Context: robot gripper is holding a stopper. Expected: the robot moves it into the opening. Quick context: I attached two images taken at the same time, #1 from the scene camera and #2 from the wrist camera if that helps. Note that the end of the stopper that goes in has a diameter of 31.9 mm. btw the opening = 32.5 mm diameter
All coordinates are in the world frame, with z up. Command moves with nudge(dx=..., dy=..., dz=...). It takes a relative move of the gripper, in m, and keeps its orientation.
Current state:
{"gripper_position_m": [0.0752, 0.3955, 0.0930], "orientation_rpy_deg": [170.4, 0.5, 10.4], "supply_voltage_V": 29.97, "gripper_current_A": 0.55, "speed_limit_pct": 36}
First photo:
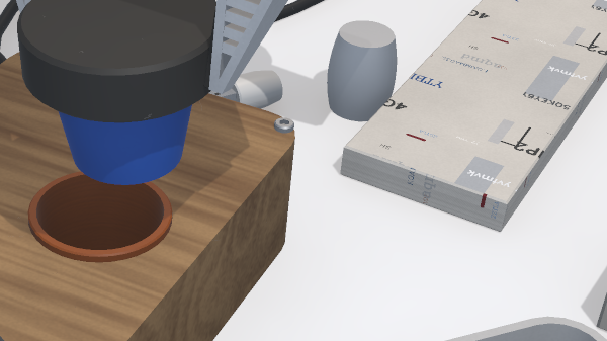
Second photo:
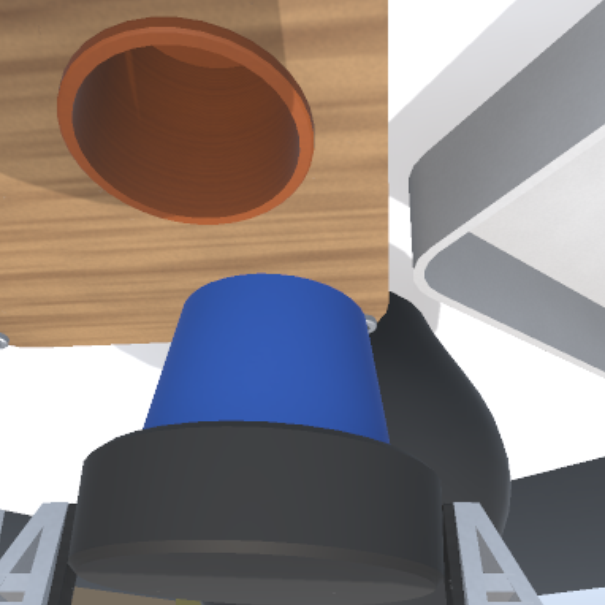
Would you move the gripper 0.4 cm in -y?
nudge(dx=0.0000, dy=-0.0040, dz=0.0000)

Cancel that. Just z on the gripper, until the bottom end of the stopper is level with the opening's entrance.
nudge(dx=0.0000, dy=0.0000, dz=-0.0266)
